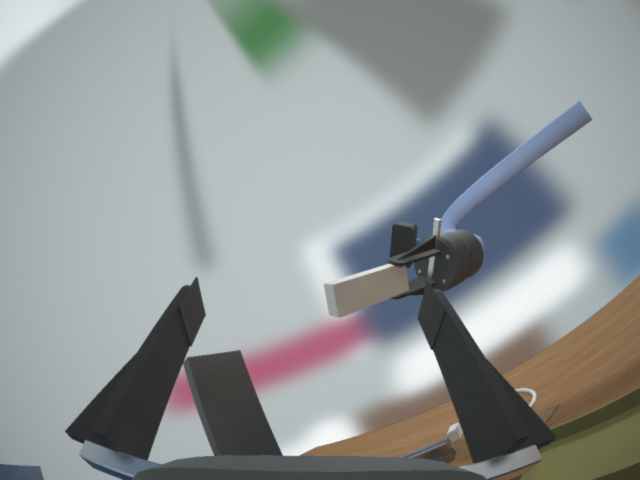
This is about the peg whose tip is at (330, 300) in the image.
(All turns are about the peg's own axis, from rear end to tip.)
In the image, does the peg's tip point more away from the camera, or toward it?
Toward

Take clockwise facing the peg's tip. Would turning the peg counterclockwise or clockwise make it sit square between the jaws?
Clockwise
